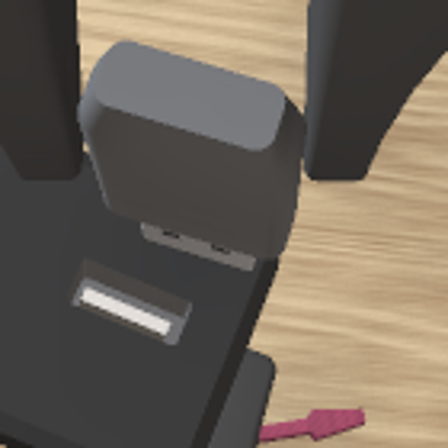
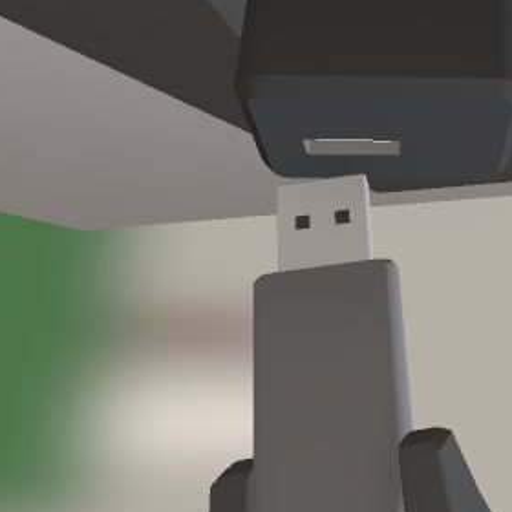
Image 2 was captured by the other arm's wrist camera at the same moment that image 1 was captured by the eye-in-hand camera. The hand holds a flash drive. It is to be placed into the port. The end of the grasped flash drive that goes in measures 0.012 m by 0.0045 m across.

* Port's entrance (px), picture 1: (129, 302)
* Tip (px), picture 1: (204, 235)
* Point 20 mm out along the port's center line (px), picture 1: (136, 268)
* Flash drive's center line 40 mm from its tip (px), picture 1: (191, 109)
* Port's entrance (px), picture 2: (352, 147)
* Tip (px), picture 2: (323, 183)
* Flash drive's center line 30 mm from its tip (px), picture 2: (334, 425)
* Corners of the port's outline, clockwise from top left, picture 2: (303, 139), (400, 140), (400, 155), (306, 154)
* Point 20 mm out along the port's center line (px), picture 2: (342, 307)
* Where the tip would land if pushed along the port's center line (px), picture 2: (324, 172)
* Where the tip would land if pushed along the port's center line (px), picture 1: (202, 238)
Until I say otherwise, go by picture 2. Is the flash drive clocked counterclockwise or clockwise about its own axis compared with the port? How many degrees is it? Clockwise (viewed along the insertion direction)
Counterclockwise, 4.2°
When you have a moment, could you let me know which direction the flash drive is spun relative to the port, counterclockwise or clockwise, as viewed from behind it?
Counterclockwise
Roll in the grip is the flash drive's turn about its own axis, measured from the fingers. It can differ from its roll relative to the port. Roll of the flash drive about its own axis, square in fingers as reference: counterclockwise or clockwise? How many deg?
Clockwise, 17.3°
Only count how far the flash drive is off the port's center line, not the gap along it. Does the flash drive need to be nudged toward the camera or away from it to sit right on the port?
Toward it
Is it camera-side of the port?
No.
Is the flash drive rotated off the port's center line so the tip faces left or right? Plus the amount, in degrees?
Left, 6.9°
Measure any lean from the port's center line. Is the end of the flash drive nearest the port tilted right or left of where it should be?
left
